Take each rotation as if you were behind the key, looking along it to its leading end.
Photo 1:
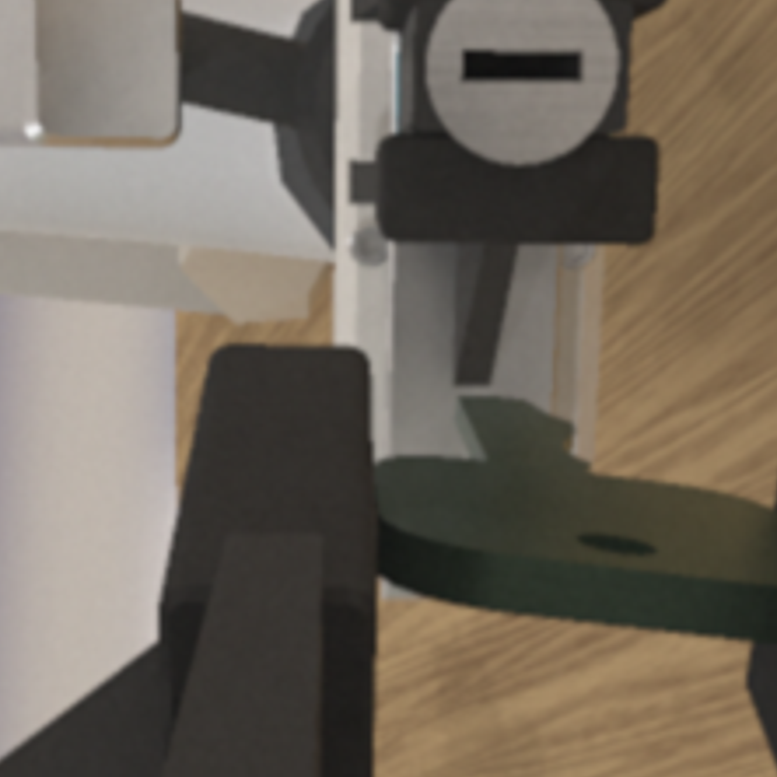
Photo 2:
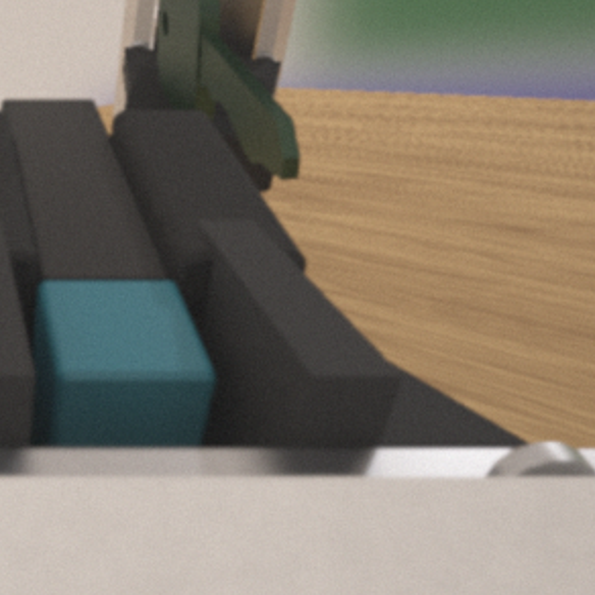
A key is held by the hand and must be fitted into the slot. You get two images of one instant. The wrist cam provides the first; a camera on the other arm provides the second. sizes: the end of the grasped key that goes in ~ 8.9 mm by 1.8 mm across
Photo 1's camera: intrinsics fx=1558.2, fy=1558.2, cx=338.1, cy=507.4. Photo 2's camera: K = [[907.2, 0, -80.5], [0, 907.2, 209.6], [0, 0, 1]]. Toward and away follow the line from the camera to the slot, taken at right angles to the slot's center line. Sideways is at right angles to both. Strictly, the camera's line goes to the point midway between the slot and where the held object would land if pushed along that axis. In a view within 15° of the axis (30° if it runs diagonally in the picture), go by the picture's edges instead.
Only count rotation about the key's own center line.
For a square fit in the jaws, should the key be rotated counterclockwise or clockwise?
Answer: Counterclockwise
